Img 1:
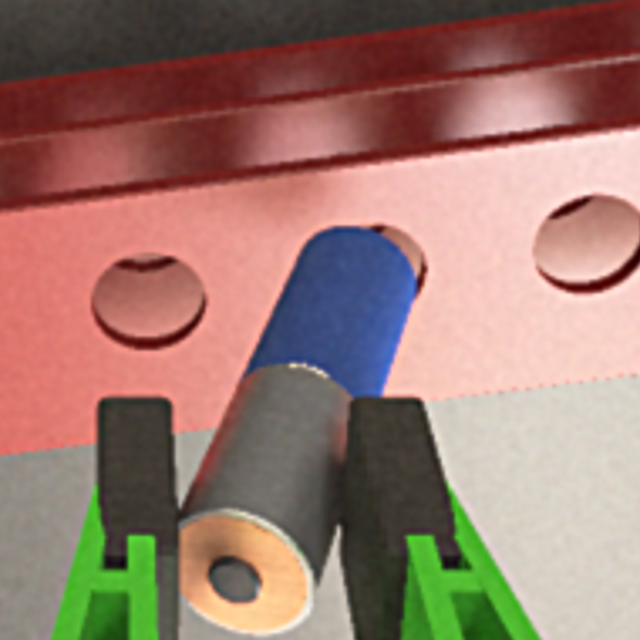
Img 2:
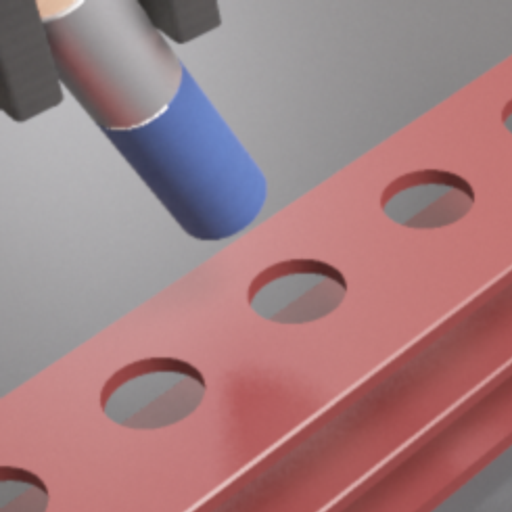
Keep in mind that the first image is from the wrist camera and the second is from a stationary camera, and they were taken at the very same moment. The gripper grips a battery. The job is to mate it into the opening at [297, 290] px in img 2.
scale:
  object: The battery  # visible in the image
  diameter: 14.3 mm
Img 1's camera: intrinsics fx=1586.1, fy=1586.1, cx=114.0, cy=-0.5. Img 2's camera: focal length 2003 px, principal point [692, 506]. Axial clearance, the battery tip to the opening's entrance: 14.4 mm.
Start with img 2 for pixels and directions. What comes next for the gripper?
Tilt the battery's back end 18° to the right and 12° away from the viewer, pivoting on its leading end. Move the battery 8 mm to the right and 6 mm toward the viewer. Then push it straight in.
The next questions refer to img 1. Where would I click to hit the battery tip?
[356, 276]
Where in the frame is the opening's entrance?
[368, 273]
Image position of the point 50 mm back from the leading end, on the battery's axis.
[236, 575]
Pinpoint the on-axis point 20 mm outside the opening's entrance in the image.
[397, 368]
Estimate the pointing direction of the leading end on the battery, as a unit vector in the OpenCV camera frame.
[0.35, -0.39, 0.85]
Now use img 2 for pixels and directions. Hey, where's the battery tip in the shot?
[222, 200]
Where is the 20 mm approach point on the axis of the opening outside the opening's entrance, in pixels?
[278, 186]
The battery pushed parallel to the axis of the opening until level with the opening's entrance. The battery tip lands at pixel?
[237, 275]
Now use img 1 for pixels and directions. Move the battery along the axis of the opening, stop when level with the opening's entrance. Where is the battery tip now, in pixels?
[337, 213]
